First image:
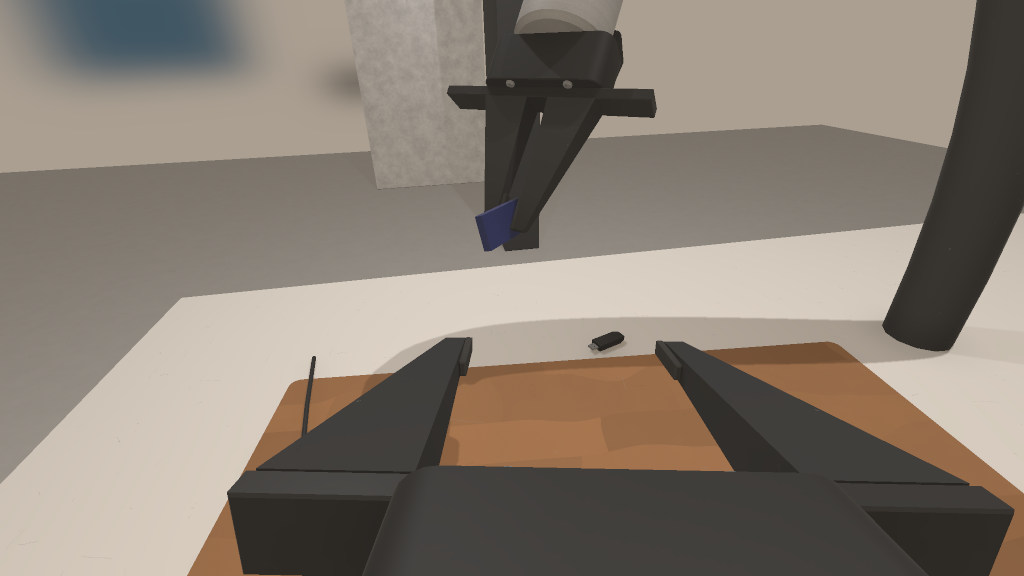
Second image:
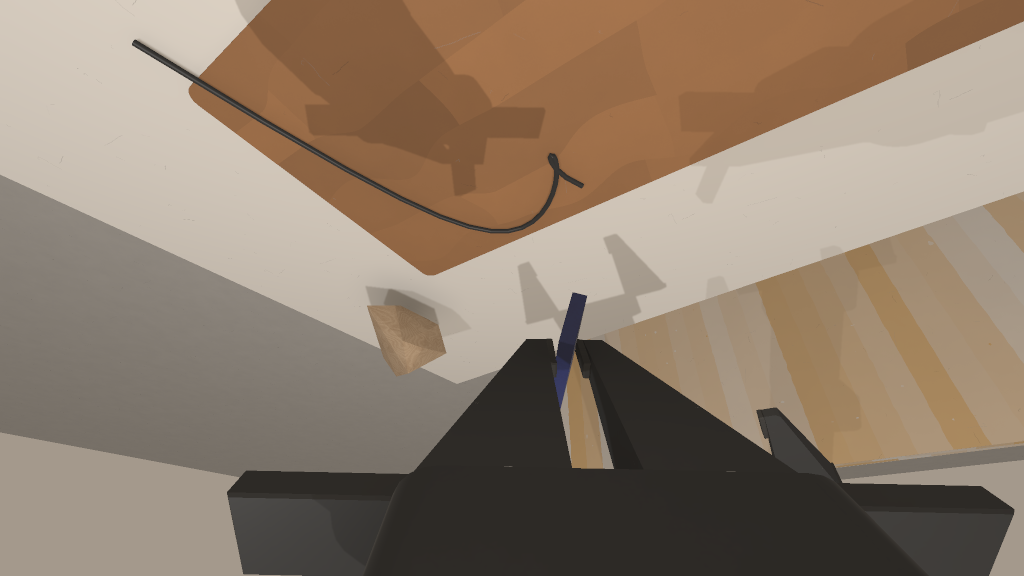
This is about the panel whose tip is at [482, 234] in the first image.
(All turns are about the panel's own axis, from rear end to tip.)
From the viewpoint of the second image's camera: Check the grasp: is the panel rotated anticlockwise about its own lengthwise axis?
no
